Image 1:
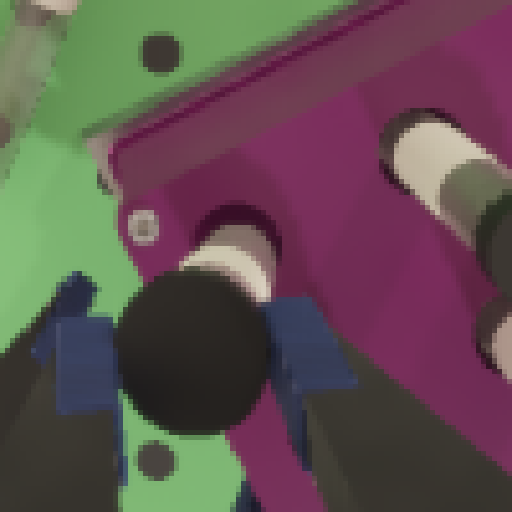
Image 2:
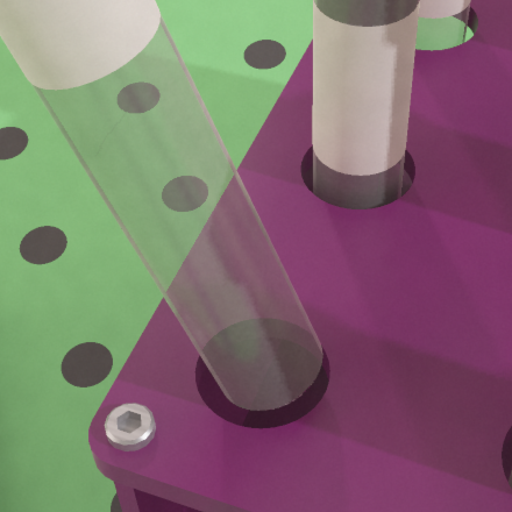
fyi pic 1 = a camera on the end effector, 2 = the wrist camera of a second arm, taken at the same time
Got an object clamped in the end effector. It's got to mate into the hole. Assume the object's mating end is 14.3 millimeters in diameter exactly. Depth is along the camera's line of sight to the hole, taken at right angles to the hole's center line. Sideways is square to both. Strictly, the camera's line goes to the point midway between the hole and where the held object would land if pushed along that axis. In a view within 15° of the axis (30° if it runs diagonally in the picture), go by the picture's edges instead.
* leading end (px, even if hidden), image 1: [239, 261]
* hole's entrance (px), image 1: [236, 247]
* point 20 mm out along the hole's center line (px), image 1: [252, 284]
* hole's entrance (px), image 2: [262, 371]
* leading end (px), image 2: [273, 369]
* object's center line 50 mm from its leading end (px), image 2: [106, 67]
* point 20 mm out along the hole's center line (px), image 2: [256, 273]
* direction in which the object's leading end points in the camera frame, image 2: [0.33, 0.65, 0.68]
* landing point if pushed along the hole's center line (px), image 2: [273, 379]
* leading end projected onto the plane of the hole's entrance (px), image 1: [237, 257]

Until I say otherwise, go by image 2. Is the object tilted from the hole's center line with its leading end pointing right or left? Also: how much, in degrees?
right, 17.5 degrees

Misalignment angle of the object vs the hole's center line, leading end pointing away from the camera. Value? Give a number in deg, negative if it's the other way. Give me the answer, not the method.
-4.3

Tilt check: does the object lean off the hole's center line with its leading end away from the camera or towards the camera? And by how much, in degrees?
towards, 4.3 degrees

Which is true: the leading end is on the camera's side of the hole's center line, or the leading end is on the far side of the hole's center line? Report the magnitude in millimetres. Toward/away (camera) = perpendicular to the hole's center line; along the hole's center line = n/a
camera's side, 1.4 mm

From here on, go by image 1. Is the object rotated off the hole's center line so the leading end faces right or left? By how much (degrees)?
right, 4.7 degrees

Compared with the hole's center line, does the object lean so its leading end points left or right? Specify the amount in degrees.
right, 4.7 degrees
